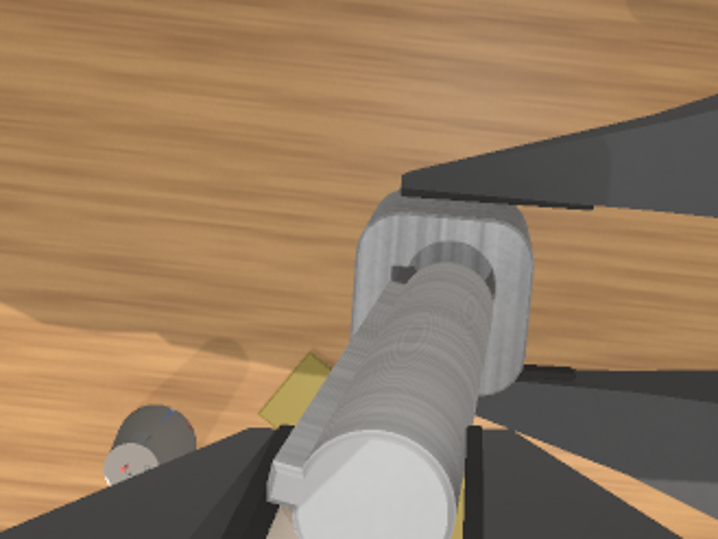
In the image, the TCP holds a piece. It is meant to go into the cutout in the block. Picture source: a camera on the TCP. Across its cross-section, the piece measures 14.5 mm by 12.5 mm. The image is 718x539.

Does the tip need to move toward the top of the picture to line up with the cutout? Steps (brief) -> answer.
Tip at (447, 307), cutout at (449, 286)
Gap along the axis ≈ 28.0 mm
Pushed straight in, it lands at (451, 266)
Its miss has a component of 20.5 px toward the top of the picture
Scale that way ≈ 6.29 px/mm
Offset = 20.5 / 6.29 = 3.3 mm
Answer: no
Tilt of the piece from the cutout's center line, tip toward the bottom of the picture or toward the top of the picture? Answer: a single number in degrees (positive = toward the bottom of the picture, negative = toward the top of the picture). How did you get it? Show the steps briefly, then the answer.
Tip at (447, 307)
50 mm back along its center line: (406, 417)
If it were straight, that would be at (432, 427)
The difference has a component of 9.9 px toward the top of the picture
At about 10.16 px/mm, that's 9.9 / 10.16 = 1.0 mm
Its rear end leans asin(1.0 / 50) = 1° that way, so its tip points toward the bottom of the picture
Answer: +1
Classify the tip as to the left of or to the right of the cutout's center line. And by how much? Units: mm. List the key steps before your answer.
Tip at (447, 307), cutout at (449, 286)
Gap along the axis ≈ 28.0 mm
Pushed straight in, it lands at (451, 266)
Its miss has a component of 2.3 px to the right
Scale that way ≈ 6.42 px/mm
Offset = 2.3 / 6.42 = 0.4 mm
Answer: right, 0.4 mm
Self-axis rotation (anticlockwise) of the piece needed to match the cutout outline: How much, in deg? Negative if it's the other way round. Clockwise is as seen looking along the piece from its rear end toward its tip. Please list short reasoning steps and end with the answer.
Across its tip, its midline runs from (398, 294) to (495, 320)
Matched to the cutout, that would run from (397, 302) to (496, 312)
So it's rolled about 10° clockwise
Answer: +10
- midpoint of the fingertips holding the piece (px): (381, 447)
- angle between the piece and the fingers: 3°
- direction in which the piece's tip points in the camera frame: [0.05, -0.18, 0.98]
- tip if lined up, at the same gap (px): (444, 330)
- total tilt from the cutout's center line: 3°
